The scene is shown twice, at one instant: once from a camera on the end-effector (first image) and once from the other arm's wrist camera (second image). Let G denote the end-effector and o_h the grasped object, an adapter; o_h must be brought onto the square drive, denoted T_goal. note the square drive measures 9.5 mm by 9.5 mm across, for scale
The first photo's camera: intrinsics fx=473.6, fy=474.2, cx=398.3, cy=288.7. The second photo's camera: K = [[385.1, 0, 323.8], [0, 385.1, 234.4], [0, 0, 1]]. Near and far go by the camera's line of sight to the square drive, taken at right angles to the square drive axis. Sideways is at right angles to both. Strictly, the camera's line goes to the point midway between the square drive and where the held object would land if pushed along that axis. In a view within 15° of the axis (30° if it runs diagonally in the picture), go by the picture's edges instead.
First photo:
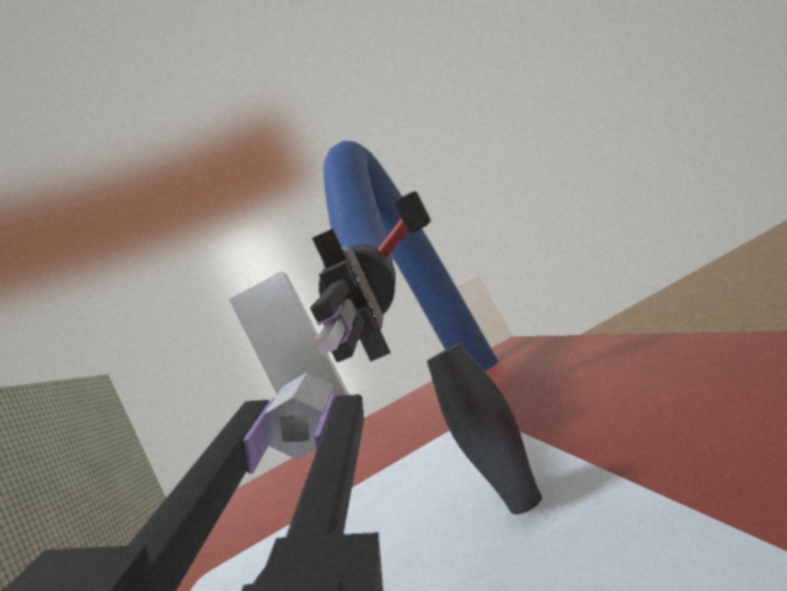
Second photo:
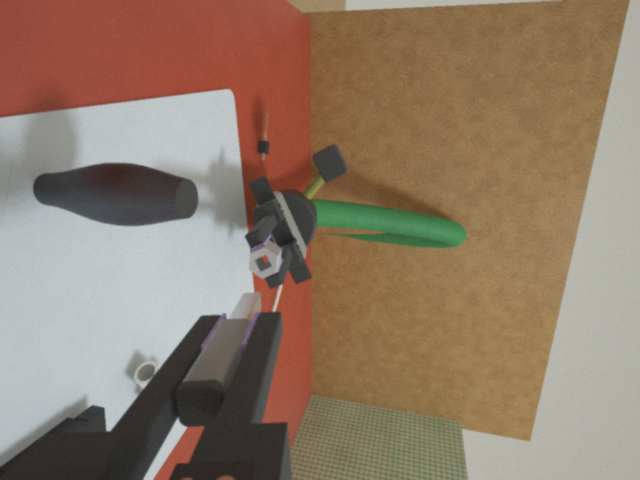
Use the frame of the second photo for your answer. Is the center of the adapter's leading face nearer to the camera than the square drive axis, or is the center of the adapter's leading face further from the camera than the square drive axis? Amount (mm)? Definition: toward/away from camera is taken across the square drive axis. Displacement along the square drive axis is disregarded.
0 mm

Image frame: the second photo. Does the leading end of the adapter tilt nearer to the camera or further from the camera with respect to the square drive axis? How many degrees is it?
0.0°

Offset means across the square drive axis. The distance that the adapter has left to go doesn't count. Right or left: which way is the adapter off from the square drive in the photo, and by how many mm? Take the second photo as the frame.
Left, 5 mm

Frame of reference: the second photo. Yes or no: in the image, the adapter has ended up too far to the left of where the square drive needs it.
Yes

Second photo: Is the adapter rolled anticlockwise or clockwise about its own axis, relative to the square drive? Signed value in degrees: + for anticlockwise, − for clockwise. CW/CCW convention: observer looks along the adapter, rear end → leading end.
-22.0
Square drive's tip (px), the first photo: (325, 344)
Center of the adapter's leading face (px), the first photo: (309, 399)
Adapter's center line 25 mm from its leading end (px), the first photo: (295, 427)
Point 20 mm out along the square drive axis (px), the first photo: (319, 355)
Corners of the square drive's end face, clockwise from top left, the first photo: (314, 340), (329, 333), (337, 348), (321, 355)
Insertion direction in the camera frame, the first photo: [0.01, -0.17, 0.99]
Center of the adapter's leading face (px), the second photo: (263, 263)
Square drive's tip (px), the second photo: (252, 300)
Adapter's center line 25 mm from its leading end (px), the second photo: (268, 254)
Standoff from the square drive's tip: 69 mm
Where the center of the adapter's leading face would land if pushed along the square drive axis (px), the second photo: (244, 296)
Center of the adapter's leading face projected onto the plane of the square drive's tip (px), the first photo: (333, 349)

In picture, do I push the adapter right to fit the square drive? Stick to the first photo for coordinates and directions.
No

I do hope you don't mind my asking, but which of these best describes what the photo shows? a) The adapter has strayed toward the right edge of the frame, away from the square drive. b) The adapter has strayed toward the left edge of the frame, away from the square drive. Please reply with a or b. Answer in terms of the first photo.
a
